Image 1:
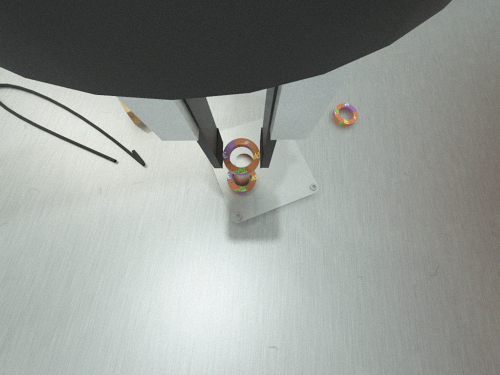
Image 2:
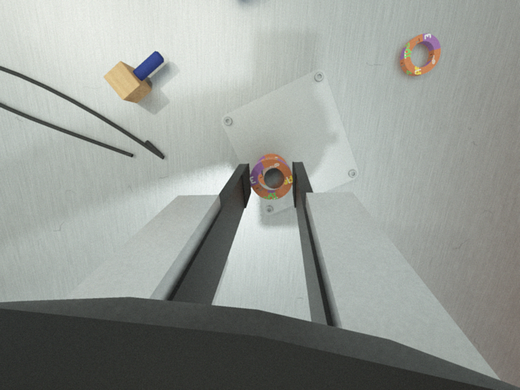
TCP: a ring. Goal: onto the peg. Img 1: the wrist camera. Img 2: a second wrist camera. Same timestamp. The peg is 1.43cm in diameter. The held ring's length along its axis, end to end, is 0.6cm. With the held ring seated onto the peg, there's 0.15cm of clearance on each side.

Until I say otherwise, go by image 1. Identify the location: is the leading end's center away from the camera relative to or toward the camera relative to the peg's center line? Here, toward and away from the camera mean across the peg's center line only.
away
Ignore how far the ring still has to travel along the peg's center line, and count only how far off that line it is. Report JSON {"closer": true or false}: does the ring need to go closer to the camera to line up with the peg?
{"closer": true}
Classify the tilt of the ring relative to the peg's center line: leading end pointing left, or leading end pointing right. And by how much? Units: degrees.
right, 5 degrees
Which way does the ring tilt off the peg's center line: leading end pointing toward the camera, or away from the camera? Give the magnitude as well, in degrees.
away, 8 degrees
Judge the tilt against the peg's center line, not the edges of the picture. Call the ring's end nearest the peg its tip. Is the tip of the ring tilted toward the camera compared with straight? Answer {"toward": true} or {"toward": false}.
{"toward": false}
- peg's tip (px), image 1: (244, 161)
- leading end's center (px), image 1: (241, 158)
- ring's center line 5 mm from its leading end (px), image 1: (241, 155)
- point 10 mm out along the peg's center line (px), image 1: (245, 156)
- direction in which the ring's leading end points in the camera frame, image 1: [0.01, 0.18, 0.98]
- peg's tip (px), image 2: (274, 178)
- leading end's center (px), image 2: (271, 177)
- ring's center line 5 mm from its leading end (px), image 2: (271, 180)
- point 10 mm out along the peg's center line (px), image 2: (275, 181)
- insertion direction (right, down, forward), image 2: [0.00, -0.26, 0.96]
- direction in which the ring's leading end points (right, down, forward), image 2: [0.09, -0.39, 0.92]
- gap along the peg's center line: 4 mm
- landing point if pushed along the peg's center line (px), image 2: (271, 176)
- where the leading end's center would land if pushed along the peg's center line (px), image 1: (241, 160)
